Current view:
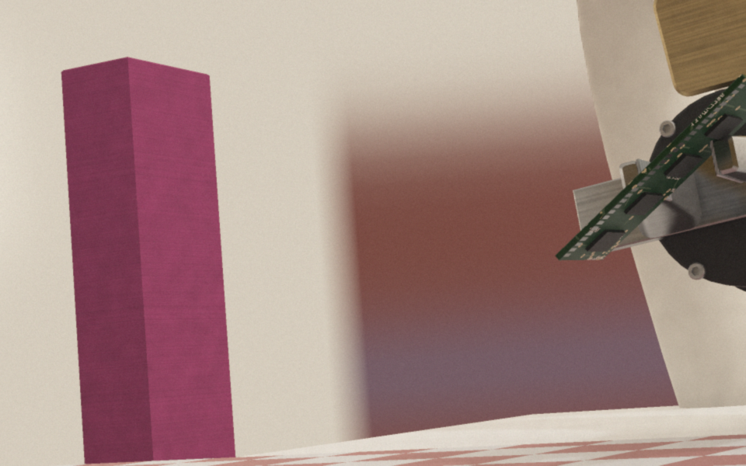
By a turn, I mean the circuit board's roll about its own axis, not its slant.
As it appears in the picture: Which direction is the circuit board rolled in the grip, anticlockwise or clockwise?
anticlockwise

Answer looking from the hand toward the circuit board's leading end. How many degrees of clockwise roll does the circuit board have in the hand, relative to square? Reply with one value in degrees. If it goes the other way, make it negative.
29
